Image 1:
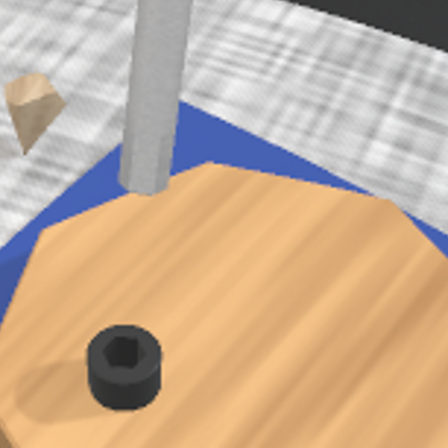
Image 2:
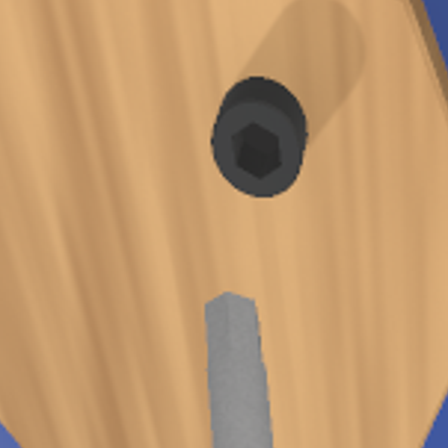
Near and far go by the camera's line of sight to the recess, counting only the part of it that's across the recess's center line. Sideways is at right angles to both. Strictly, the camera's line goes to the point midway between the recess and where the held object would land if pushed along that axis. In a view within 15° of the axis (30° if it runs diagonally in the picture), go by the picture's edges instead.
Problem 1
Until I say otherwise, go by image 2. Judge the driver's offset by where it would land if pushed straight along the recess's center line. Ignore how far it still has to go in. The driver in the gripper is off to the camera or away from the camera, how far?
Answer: Away from the camera, 5.3 mm.
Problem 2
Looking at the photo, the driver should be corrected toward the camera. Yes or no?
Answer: Yes
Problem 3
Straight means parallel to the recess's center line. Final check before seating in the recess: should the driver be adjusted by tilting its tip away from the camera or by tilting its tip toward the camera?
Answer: It should be adjusted by tilting its tip 16.5° away from the camera.
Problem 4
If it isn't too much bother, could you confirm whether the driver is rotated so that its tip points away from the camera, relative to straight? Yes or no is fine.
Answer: No
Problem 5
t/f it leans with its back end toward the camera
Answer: false
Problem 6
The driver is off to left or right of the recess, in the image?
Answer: Right
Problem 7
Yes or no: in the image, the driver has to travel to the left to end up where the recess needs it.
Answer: Yes
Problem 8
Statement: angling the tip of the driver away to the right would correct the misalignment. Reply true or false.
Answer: true
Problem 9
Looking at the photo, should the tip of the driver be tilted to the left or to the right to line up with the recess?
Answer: To the right.
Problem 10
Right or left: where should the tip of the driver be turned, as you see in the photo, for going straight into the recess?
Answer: right
